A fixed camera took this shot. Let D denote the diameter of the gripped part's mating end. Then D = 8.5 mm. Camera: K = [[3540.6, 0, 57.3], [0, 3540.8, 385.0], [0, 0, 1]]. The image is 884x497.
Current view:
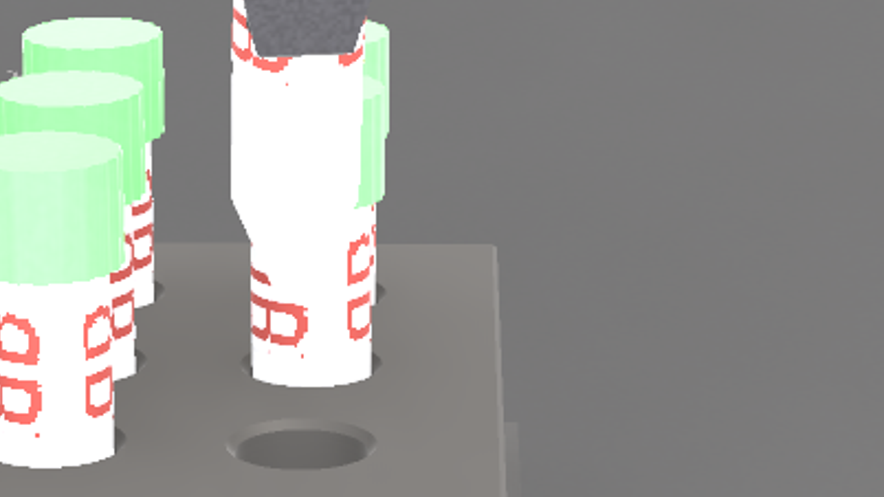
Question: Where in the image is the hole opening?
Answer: x=301, y=443
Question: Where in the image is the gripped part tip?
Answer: x=291, y=293
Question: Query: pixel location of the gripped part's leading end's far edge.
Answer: x=292, y=286
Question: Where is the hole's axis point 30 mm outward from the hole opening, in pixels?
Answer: x=298, y=11
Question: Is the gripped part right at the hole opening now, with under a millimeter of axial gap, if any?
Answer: No
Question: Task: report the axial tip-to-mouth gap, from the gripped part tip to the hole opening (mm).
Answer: 9.9 mm
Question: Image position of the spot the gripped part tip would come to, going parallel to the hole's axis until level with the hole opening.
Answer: x=292, y=431
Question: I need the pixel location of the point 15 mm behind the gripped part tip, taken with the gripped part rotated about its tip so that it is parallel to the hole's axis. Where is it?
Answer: x=290, y=78
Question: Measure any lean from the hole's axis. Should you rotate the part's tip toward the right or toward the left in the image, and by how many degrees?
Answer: Toward the right, 1.6°
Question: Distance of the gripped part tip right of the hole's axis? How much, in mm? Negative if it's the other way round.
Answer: -0.6
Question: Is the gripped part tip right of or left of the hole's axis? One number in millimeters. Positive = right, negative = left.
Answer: -0.6
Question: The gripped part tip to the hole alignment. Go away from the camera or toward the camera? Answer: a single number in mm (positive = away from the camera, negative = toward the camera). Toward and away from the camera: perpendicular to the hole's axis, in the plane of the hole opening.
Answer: -2.5
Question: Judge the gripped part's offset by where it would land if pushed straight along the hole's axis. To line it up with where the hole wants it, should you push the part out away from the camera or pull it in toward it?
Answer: Pull in
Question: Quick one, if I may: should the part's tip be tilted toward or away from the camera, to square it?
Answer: Toward
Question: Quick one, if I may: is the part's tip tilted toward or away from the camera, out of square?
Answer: Away
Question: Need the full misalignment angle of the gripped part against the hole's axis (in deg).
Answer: 12.3 degrees
